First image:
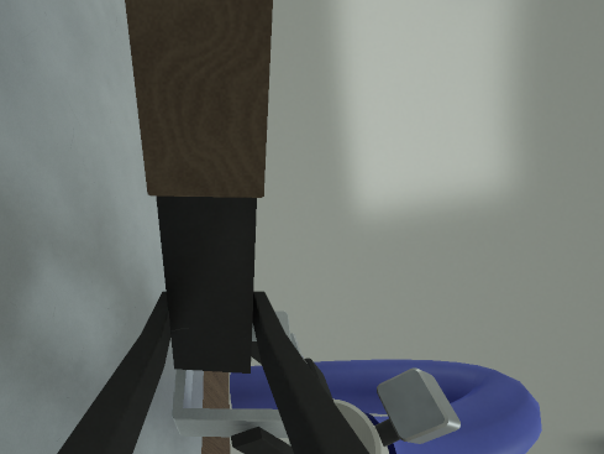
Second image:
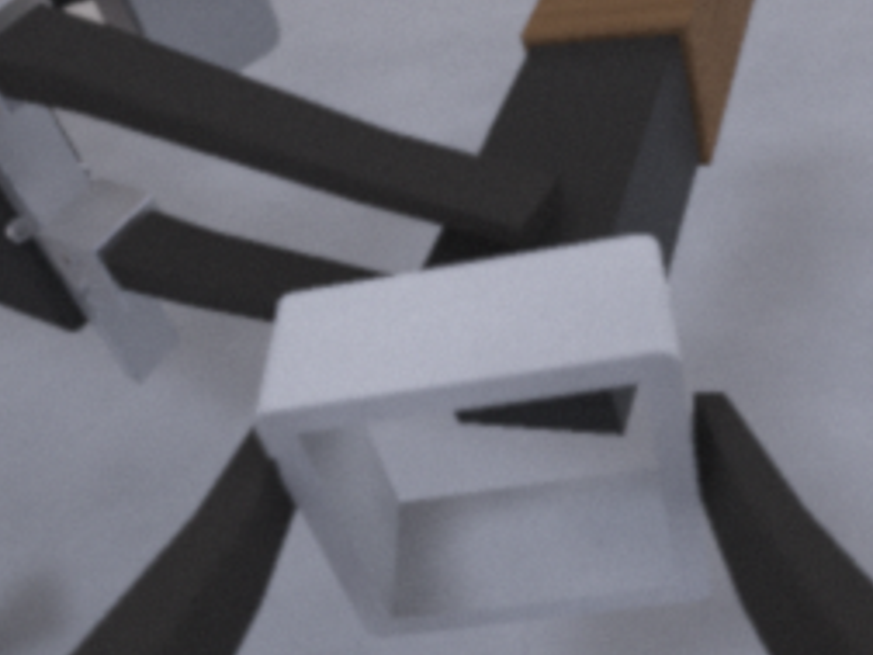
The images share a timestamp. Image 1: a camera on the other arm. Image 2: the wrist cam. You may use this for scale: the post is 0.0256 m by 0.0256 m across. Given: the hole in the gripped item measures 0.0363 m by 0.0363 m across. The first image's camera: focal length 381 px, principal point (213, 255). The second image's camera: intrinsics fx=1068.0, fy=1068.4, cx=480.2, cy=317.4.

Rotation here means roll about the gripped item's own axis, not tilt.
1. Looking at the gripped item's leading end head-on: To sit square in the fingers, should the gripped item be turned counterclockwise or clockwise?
counterclockwise
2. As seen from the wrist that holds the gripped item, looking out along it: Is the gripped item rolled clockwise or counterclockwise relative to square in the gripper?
counterclockwise
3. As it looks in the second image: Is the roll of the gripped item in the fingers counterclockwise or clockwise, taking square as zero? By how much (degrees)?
counterclockwise, 11.5 degrees
